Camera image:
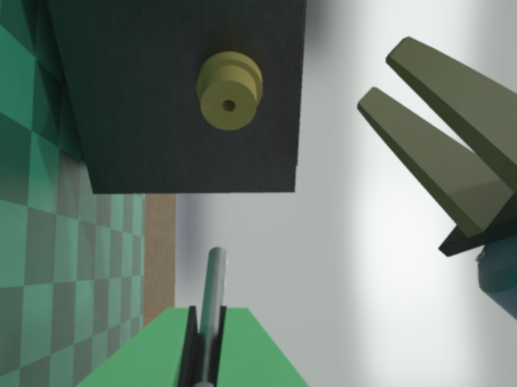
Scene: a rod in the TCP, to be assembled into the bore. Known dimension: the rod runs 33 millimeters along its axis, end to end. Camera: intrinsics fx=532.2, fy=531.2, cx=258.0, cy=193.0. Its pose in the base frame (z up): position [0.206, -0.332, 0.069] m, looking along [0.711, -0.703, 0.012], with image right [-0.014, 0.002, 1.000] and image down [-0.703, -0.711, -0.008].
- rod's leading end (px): (218, 254)
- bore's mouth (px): (228, 106)
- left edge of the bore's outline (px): (221, 105)
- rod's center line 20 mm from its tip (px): (211, 326)
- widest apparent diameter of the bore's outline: 14 px
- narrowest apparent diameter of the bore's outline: 12 px
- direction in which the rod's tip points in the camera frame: [0.00, -0.54, 0.84]
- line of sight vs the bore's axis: 28°
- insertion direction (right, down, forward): [-0.01, -0.61, 0.79]
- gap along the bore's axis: 64 mm
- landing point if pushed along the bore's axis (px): (227, 107)
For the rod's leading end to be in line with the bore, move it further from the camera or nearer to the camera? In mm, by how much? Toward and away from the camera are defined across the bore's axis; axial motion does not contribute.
1 mm nearer
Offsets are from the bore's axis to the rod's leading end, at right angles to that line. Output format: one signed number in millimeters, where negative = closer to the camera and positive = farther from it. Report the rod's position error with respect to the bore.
1
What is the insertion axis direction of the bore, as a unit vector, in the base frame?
[0.99, -0.13, 0.00]
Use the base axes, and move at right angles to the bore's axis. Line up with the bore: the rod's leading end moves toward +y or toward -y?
+y
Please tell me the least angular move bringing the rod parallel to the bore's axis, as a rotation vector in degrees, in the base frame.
[0, 1, 5]
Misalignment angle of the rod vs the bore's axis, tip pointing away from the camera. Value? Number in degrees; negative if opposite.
4
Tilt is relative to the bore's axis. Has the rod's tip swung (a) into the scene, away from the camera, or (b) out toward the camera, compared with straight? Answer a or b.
a
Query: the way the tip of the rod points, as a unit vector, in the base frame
[0.98, -0.20, 0.01]
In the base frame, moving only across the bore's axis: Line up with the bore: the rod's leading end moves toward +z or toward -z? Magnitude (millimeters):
0 mm
